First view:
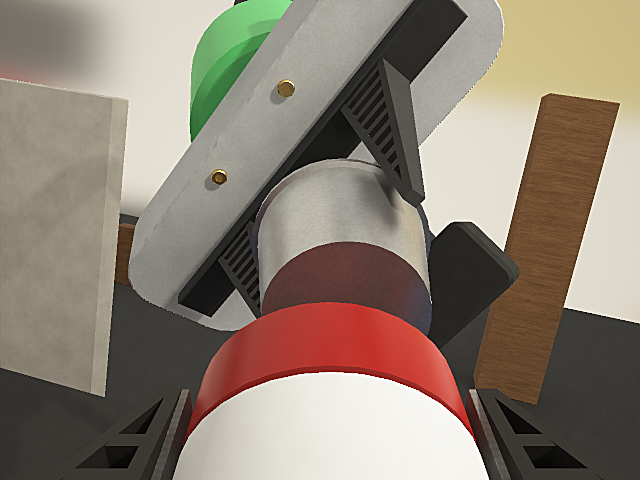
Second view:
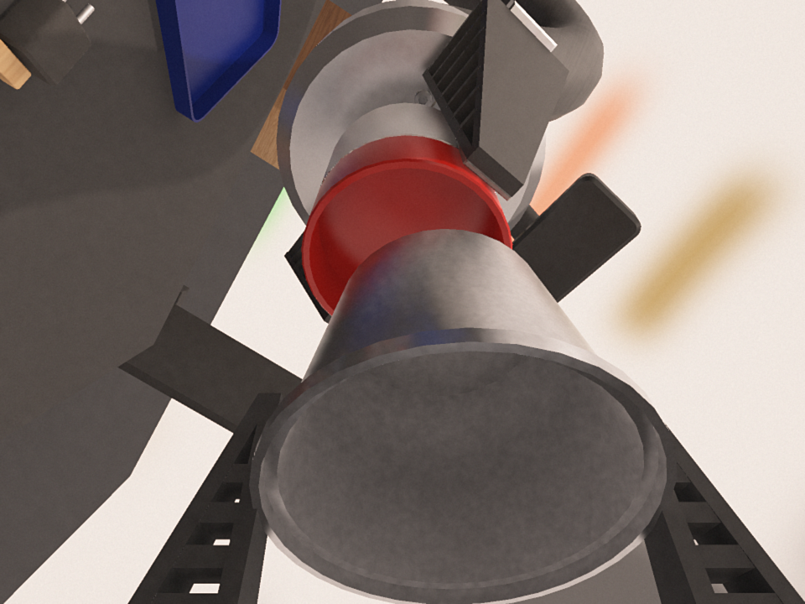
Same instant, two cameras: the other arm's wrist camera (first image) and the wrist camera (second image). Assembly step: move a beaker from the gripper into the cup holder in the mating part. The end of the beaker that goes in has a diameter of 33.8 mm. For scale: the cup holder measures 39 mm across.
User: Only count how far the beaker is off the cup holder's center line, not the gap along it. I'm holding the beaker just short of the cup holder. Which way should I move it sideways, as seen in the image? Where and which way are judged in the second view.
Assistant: Left.

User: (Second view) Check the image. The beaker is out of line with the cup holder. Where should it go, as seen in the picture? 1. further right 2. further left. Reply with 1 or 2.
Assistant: 2

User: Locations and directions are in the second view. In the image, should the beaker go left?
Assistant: Yes
